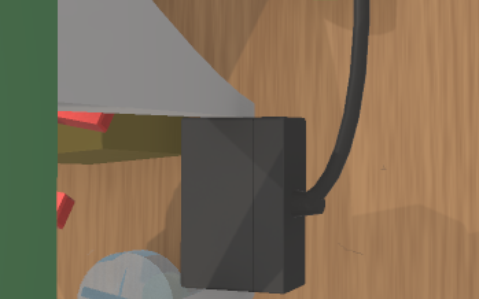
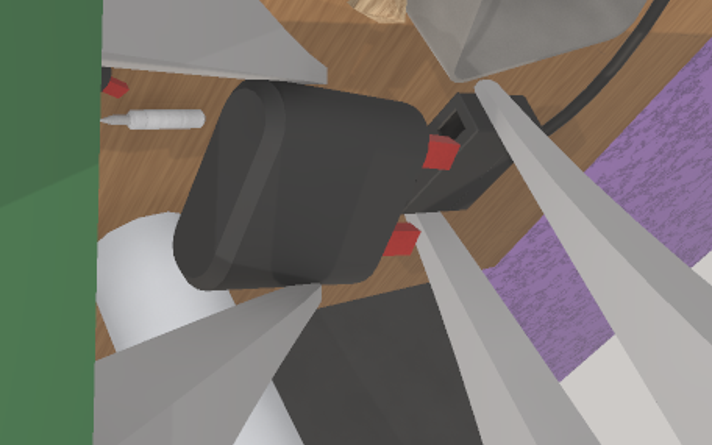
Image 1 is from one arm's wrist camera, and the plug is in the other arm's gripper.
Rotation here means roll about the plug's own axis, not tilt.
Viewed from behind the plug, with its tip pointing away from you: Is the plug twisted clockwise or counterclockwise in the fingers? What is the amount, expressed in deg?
Clockwise, 24.8°
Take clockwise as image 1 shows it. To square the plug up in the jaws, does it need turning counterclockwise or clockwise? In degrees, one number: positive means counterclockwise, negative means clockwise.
-24.8
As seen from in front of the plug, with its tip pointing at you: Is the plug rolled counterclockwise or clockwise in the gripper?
Counterclockwise
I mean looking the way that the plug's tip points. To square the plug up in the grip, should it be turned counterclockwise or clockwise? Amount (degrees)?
Counterclockwise, 24.8°
